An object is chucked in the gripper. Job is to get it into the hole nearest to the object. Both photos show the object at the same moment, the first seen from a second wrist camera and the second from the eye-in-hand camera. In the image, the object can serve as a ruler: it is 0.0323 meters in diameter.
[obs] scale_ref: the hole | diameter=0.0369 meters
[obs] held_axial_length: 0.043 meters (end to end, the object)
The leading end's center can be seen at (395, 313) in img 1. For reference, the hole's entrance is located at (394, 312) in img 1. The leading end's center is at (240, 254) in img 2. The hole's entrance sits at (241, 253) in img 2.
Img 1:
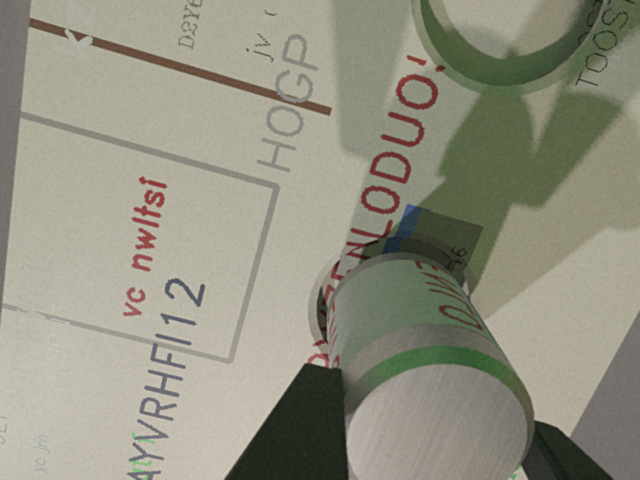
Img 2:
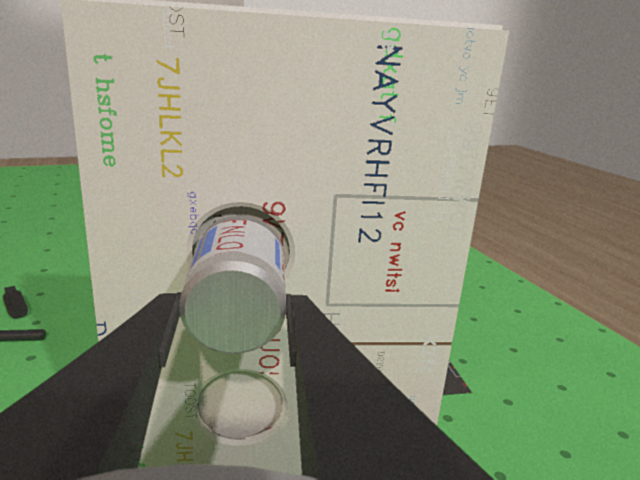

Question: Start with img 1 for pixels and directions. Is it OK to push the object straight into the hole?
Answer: Yes. It's lined up and straight, so push it straight in.
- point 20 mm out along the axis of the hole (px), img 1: (407, 359)
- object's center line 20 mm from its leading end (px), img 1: (410, 360)
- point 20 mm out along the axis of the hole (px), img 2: (238, 277)
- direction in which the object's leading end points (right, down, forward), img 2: [-0.09, -0.38, 0.92]
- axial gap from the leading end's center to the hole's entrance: 0.4 mm
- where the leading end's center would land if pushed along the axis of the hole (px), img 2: (240, 253)
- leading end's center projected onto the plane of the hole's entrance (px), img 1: (394, 312)
